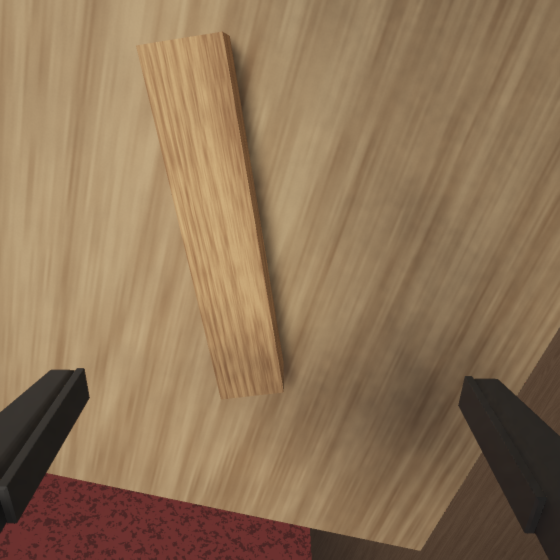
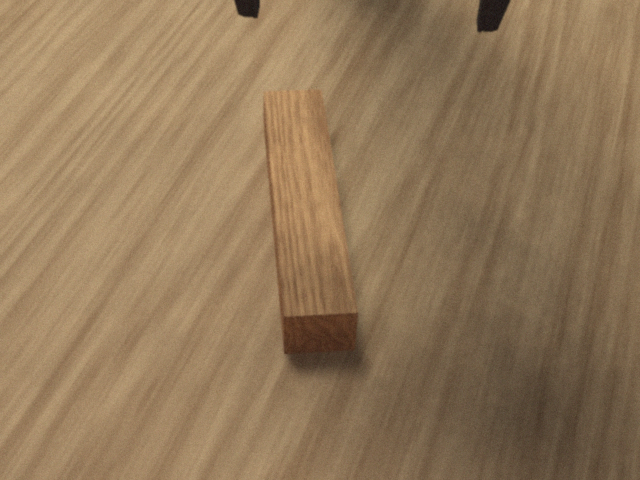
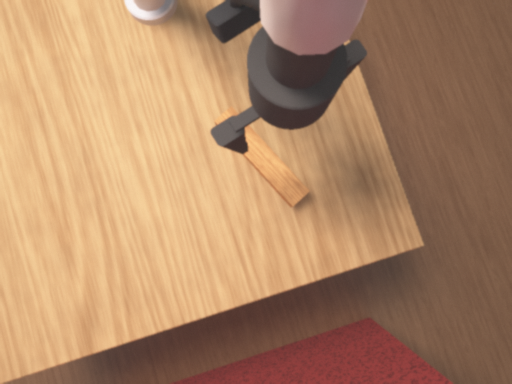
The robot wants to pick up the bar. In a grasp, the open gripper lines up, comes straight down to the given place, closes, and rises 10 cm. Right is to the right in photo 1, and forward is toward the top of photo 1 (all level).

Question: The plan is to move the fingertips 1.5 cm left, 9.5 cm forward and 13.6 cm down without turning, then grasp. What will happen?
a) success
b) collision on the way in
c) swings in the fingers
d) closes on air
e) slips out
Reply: a

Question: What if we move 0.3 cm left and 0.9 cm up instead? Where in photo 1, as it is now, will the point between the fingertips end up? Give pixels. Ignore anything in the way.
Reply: (264, 407)

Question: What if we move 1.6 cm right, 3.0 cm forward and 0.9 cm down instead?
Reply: (331, 278)

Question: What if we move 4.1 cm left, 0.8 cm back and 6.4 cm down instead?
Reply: (178, 307)

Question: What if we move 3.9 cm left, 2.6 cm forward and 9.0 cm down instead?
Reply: (189, 211)

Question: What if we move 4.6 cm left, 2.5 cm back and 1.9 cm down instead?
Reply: (144, 410)

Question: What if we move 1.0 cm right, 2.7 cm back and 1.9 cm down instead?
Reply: (303, 414)

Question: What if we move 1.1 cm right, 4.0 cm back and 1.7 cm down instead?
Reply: (306, 448)
